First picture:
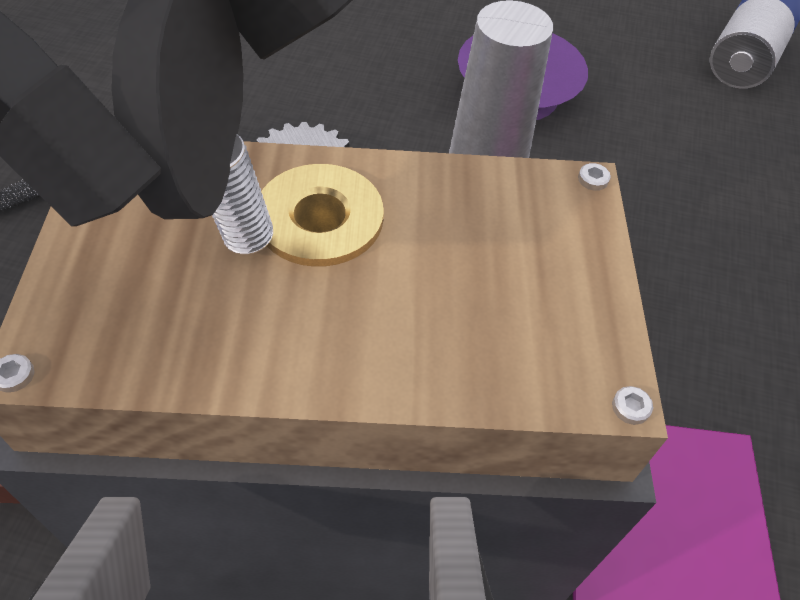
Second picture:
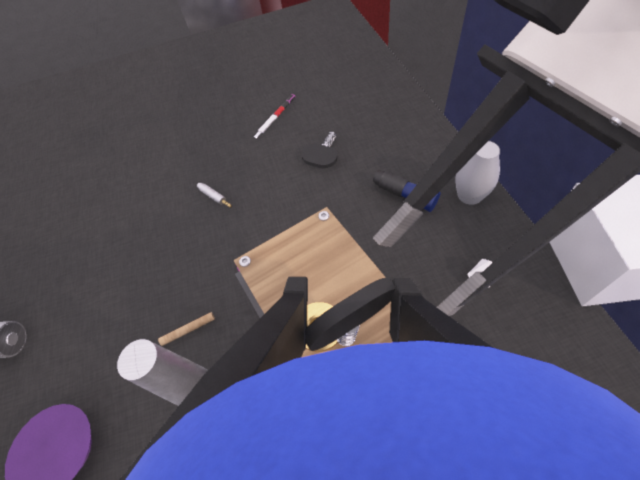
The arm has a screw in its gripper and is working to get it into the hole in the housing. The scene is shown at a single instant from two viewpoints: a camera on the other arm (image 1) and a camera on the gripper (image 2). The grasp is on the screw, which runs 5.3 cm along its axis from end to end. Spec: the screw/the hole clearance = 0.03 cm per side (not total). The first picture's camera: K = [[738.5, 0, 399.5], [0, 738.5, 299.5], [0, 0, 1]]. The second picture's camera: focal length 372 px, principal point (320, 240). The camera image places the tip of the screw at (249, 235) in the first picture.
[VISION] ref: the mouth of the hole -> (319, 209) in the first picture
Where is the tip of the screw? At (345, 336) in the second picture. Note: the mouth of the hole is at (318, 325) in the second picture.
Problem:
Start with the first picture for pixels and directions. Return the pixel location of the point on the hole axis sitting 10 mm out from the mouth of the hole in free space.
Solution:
(317, 173)
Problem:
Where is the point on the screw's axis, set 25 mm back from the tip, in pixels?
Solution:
(213, 142)
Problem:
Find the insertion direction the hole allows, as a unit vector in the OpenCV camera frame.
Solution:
[-0.05, 0.58, 0.81]
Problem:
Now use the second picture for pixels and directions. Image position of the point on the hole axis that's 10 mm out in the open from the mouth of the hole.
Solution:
(316, 318)
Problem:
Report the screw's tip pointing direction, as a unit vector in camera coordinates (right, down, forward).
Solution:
[0.00, 0.47, 0.88]
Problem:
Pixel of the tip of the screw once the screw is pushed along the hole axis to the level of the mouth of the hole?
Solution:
(345, 336)
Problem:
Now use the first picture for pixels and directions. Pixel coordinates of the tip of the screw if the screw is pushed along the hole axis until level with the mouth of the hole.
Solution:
(249, 237)
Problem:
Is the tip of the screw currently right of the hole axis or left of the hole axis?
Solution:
Left
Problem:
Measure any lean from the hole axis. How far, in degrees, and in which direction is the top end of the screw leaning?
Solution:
7.1° to the left
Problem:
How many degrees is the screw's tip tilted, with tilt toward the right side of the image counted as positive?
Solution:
7.1°
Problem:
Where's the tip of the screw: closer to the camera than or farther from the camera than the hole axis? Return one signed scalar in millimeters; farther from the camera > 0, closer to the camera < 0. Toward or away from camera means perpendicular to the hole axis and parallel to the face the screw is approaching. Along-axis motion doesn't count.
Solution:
-6
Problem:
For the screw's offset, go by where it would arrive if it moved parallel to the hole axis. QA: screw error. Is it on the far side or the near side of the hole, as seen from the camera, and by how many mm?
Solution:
Near side, 6 mm
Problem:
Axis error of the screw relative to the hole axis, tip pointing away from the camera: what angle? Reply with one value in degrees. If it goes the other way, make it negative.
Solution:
1.5
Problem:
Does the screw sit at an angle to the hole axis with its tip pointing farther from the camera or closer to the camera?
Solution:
Farther
